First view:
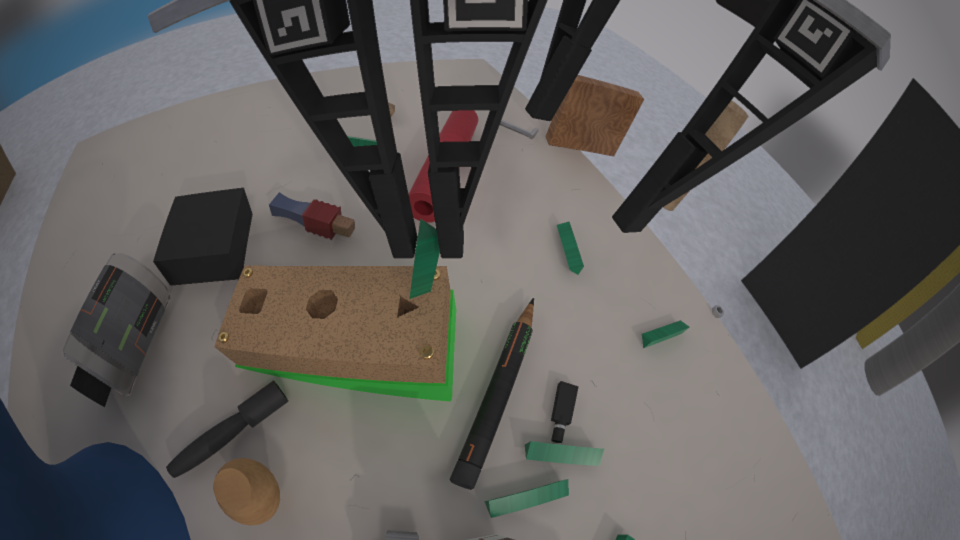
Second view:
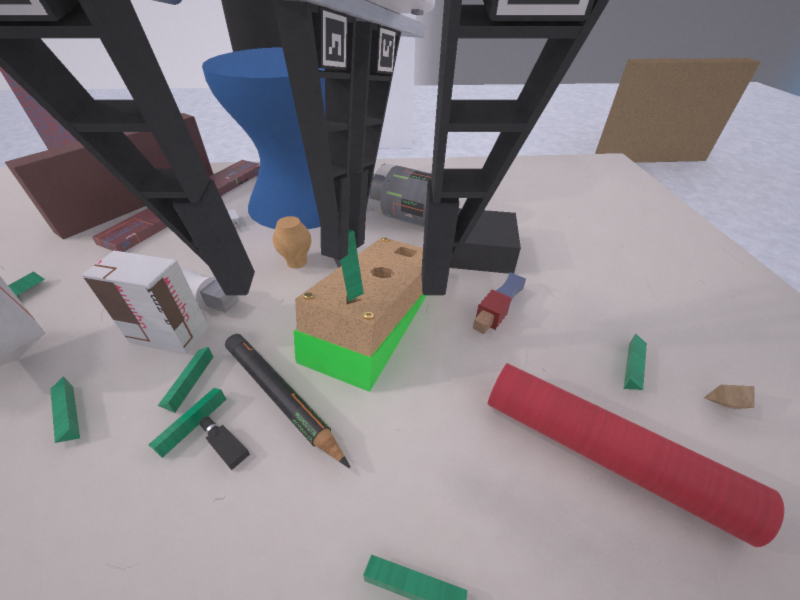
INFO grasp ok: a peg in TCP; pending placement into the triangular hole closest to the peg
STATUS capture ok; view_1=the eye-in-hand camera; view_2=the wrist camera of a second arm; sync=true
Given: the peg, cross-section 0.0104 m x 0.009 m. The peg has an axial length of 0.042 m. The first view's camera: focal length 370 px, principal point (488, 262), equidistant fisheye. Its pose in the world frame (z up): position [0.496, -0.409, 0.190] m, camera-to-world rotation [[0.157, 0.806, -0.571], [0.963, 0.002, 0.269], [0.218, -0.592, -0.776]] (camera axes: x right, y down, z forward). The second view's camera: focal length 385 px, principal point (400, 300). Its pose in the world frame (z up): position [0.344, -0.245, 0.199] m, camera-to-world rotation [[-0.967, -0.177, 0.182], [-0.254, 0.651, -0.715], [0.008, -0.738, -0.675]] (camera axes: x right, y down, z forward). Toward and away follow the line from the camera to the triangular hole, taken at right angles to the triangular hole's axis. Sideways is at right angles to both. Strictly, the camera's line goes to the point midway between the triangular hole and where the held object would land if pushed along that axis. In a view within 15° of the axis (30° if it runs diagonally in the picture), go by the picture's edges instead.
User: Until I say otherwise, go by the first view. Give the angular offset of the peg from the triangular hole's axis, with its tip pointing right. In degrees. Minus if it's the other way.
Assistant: -12
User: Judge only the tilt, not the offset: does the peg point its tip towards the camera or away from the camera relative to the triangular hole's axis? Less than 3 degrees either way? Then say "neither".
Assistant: Away
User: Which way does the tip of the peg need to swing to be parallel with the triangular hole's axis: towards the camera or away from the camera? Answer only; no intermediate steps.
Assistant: Towards
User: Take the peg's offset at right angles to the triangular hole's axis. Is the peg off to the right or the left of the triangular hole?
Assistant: It's off to the right.
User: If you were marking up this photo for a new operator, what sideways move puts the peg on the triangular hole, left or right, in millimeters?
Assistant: Left, 7 mm
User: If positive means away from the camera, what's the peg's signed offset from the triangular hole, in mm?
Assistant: +1 mm
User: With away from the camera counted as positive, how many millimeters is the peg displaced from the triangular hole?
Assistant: 1 mm
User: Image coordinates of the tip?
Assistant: (417, 289)
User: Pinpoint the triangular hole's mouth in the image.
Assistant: (405, 306)
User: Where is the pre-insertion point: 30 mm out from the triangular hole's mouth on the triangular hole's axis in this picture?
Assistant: (391, 266)
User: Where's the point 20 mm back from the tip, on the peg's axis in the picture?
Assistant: (421, 265)
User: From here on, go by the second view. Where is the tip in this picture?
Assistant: (353, 295)
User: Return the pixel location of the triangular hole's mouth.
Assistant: (352, 299)
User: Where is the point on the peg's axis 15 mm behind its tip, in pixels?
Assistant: (349, 274)
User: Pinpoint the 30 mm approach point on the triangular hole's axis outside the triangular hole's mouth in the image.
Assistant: (354, 253)
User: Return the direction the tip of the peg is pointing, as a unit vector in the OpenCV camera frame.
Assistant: [0.06, 0.74, 0.67]
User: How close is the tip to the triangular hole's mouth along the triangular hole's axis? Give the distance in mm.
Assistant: 7 mm
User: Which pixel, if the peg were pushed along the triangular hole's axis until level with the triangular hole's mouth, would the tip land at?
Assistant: (353, 305)
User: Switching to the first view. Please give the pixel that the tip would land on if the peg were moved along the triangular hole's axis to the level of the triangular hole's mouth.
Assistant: (419, 298)
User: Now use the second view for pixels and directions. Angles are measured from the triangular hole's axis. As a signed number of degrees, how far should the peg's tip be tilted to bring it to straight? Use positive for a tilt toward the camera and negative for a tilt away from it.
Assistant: +11°
